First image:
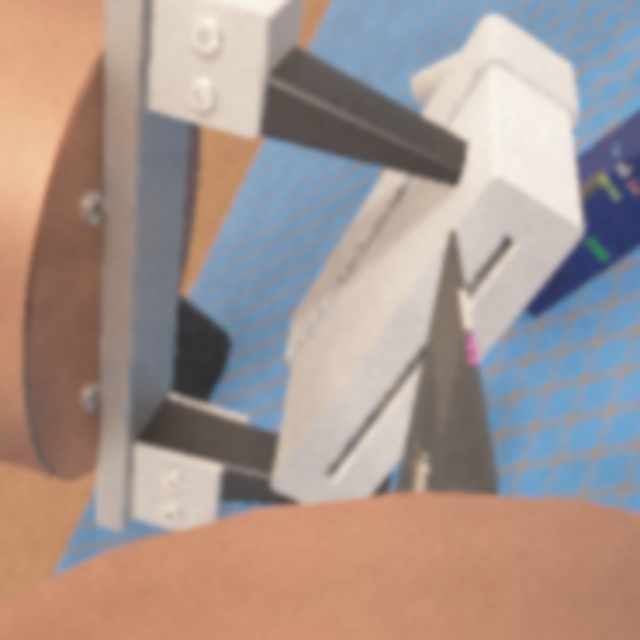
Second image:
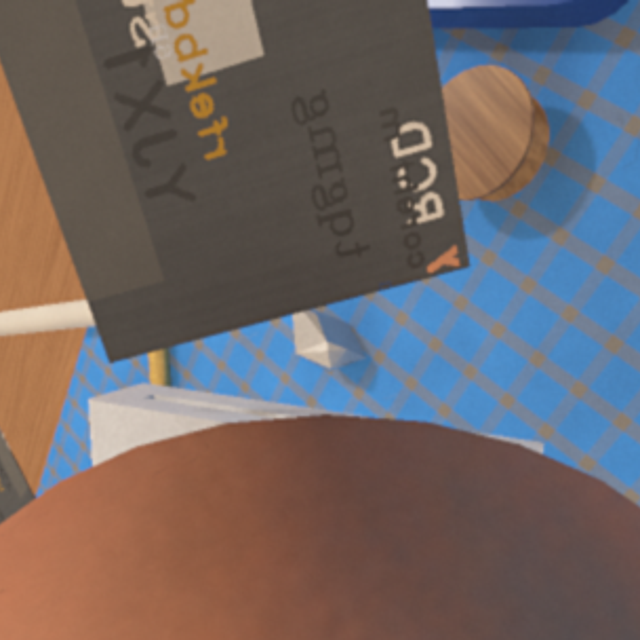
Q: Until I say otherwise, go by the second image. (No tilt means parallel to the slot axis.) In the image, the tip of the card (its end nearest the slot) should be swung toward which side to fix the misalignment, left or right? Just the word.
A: left
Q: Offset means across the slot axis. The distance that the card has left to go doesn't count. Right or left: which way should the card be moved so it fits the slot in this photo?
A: right
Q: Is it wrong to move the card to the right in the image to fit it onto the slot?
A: No
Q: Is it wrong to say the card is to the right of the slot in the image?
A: Yes
